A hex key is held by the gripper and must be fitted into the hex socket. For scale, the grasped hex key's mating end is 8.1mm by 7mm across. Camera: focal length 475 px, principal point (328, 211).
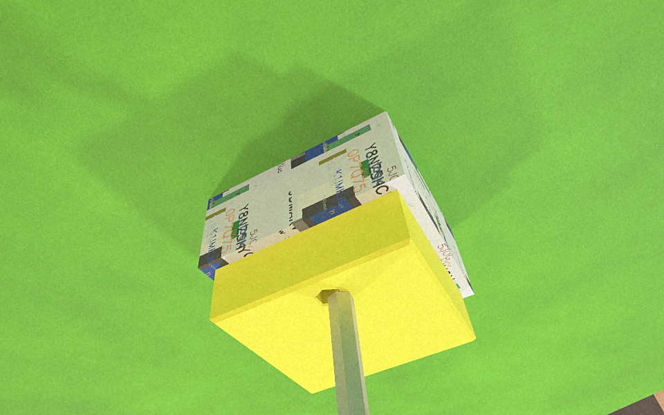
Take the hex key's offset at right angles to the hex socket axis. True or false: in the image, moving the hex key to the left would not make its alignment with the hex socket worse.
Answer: True
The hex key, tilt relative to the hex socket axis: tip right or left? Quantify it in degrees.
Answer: 0°
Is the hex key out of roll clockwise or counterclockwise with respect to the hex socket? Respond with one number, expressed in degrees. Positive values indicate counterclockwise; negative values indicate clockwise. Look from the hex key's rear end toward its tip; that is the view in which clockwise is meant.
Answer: -9
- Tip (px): (340, 297)
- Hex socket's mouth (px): (329, 297)
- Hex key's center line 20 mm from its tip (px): (347, 358)
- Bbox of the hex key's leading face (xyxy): [329, 291, 351, 303]
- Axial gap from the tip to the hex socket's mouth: 0.1 mm
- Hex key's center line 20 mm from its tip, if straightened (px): (347, 358)
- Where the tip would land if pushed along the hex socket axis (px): (340, 296)
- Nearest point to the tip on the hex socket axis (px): (329, 298)
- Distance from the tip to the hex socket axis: 3.3 mm
